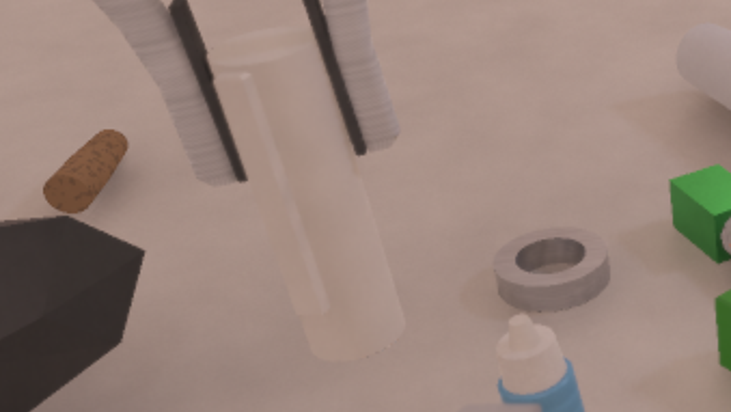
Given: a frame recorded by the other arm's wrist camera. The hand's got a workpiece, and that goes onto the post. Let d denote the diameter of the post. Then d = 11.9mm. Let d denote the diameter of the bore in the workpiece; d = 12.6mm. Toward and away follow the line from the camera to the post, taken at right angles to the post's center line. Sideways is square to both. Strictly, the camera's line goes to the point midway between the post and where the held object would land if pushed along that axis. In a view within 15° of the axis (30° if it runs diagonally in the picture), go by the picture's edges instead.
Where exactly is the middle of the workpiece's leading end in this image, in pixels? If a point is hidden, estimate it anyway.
x=359, y=335

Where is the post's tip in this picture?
x=518, y=319

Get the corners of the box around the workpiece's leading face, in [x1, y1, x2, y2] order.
[311, 310, 405, 362]

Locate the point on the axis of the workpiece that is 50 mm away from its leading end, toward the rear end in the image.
x=274, y=80

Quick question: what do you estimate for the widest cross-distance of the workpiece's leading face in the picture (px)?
98 px

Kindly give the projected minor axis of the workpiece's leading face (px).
46 px

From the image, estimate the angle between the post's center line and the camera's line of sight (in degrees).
58°

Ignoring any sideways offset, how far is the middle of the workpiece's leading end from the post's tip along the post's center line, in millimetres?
1.5 mm

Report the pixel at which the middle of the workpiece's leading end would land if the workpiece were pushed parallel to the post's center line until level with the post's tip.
x=361, y=342

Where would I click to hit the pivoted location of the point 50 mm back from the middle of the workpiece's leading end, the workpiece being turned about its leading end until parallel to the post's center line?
x=262, y=82

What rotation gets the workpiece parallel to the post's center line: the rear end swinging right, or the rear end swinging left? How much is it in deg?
left, 2°

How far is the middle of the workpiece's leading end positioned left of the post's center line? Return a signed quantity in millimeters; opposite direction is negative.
26.7

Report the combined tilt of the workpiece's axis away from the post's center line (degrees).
2°
